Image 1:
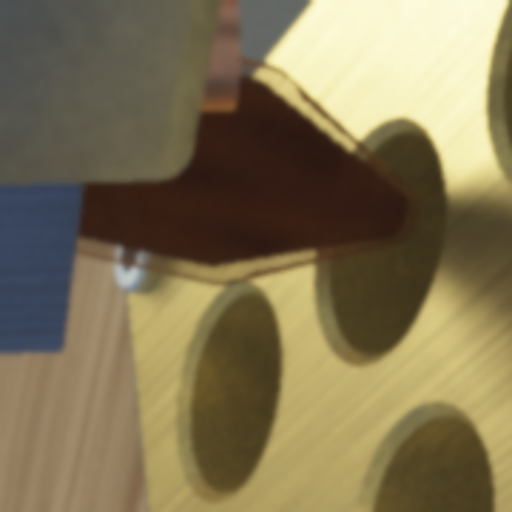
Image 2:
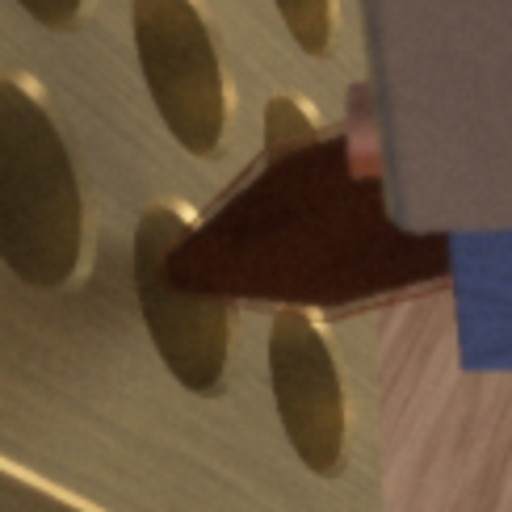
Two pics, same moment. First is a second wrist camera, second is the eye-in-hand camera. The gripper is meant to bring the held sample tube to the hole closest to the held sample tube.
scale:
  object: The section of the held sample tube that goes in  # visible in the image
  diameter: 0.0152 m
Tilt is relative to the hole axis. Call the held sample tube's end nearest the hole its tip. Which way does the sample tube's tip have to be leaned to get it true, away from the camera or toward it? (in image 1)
Toward

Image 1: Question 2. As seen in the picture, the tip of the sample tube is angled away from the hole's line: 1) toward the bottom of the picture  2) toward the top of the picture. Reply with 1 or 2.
1

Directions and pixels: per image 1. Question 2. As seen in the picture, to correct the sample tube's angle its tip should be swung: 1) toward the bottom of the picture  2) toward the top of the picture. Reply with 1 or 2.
2

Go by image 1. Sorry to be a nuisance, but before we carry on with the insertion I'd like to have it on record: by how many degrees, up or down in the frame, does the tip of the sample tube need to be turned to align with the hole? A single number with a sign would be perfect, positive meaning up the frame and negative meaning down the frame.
+3.3°

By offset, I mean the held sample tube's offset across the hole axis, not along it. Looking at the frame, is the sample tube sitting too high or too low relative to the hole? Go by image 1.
Too high

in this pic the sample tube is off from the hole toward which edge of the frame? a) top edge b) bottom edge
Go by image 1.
a

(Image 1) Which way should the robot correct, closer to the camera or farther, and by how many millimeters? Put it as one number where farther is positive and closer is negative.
+3.4 mm

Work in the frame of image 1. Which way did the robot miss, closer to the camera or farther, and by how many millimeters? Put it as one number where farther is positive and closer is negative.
-3.4 mm
